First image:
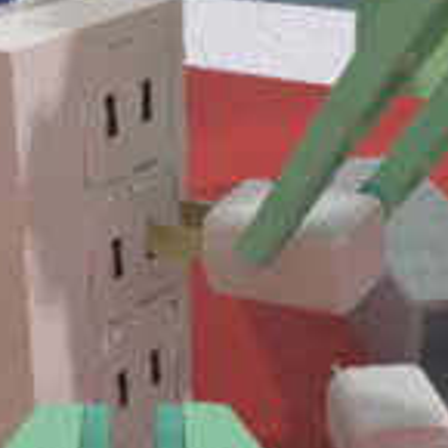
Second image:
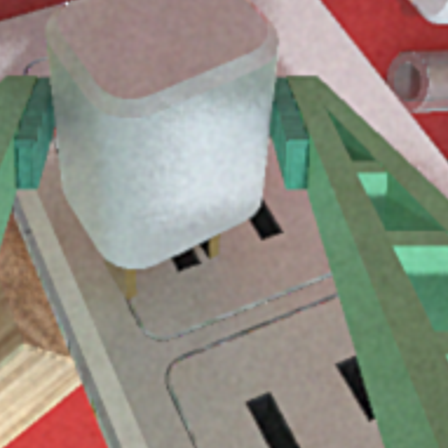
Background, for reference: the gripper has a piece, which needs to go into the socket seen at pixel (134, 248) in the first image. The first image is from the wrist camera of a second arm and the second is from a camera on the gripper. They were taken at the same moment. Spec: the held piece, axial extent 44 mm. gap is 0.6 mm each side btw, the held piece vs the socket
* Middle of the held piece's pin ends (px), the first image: (164, 224)
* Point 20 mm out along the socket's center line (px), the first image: (221, 263)
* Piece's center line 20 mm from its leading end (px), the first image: (250, 238)
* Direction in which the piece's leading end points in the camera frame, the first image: [-0.85, -0.19, 0.50]
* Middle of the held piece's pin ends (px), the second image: (161, 261)
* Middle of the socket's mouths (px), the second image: (218, 229)
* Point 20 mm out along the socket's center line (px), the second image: (224, 137)
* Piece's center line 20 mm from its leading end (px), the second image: (161, 169)
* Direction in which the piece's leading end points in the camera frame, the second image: [0.00, 0.70, 0.71]
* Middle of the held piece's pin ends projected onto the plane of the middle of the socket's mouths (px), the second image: (161, 266)
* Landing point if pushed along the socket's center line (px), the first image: (159, 223)
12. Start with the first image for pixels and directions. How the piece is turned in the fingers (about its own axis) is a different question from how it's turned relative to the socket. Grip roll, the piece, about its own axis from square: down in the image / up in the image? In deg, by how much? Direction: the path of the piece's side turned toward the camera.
Down, 30°
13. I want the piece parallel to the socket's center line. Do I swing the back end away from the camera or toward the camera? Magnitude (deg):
0°
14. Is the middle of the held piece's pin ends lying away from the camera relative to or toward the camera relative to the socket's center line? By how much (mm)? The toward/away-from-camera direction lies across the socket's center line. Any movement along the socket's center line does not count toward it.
Away, 8.2 mm
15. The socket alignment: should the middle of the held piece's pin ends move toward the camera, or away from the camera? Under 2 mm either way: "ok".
Toward
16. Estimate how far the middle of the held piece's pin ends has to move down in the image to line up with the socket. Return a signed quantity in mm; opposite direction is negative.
+5.9
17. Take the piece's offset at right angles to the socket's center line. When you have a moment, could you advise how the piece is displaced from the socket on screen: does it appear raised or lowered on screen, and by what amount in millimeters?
Raised, 5.9 mm
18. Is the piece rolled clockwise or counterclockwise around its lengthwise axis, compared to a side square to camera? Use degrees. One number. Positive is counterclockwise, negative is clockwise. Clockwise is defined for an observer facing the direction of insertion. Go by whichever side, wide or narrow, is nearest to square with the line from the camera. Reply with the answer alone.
+28
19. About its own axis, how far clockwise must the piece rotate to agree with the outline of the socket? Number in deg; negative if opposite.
+6
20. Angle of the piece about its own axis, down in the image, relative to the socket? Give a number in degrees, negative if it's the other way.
+6
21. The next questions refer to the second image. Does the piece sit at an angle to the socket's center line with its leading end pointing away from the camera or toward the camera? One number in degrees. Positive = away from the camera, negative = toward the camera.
0
